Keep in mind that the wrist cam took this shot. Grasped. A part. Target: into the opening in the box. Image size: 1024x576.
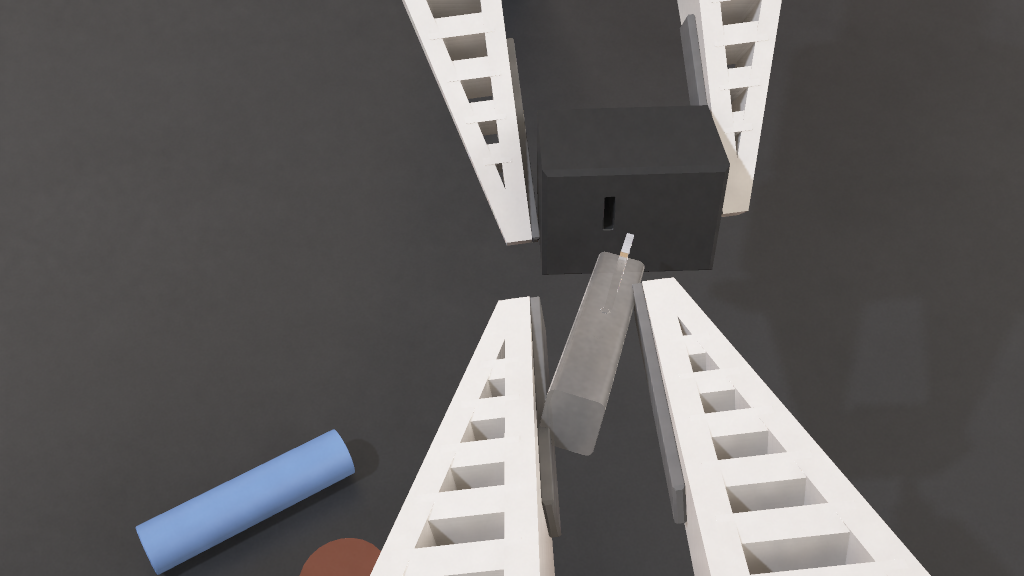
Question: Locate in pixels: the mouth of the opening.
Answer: [609, 213]
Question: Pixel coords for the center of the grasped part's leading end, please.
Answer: [626, 249]
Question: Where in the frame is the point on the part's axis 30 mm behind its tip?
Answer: [583, 383]
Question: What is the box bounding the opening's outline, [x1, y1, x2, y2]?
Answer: [603, 197, 615, 229]
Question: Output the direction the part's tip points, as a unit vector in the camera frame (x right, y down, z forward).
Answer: [0.26, -0.51, 0.82]
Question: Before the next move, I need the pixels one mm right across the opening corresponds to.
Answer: 7.5
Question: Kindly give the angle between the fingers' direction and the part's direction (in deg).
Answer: 18.1°
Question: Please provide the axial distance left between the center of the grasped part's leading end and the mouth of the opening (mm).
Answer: 4 mm
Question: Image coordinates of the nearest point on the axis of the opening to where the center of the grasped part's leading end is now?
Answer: [612, 232]
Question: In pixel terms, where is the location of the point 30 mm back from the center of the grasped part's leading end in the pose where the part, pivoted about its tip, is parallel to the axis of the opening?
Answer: [660, 423]
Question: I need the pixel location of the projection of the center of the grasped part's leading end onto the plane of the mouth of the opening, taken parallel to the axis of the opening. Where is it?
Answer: [623, 230]
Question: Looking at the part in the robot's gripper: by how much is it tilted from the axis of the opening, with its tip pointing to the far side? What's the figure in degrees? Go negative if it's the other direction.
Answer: 13.0
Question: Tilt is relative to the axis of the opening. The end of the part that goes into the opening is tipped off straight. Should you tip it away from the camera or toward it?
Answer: toward
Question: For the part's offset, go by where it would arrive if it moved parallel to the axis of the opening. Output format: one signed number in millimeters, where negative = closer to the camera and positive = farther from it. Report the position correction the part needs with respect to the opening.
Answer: -3
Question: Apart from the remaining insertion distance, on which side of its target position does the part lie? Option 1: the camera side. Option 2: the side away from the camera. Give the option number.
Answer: 2
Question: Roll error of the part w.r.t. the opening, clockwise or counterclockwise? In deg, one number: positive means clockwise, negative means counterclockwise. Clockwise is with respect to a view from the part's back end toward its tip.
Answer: 9.3
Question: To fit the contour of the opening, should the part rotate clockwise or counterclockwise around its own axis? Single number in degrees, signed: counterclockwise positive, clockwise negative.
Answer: 9.3
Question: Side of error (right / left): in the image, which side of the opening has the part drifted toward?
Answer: Right
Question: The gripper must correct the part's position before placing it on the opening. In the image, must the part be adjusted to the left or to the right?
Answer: To the left
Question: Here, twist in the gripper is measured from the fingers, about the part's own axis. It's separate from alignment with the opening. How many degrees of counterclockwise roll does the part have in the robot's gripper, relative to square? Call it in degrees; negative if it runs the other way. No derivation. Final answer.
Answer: -18.6
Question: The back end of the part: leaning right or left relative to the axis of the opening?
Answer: left
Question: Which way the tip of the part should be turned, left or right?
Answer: It should be turned to the left.
